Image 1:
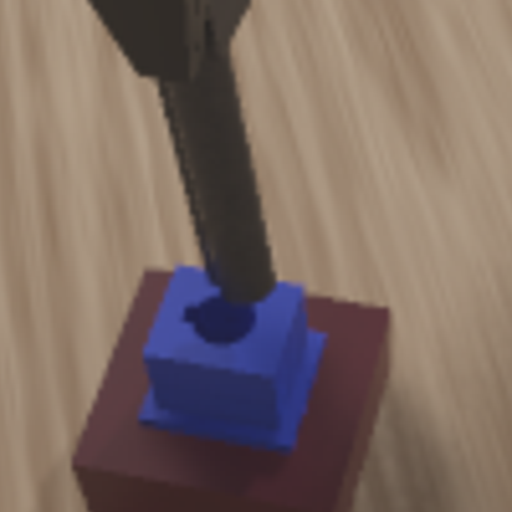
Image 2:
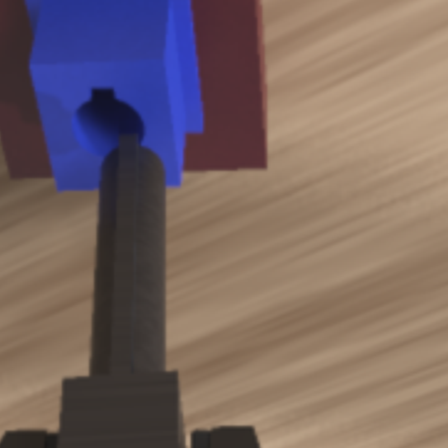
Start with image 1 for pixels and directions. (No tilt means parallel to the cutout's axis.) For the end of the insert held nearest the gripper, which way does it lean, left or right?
left

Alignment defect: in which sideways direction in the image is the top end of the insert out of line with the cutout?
Left

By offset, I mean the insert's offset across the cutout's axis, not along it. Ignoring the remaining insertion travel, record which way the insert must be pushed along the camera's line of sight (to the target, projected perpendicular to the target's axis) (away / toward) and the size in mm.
Toward, 1.5 mm

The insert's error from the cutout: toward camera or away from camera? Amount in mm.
Away from camera, 1.5 mm.

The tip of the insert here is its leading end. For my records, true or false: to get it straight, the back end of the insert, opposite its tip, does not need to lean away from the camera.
True

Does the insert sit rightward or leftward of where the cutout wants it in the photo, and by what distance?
Rightward, 3.7 mm

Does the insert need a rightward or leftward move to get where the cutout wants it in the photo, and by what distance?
Leftward, 3.7 mm
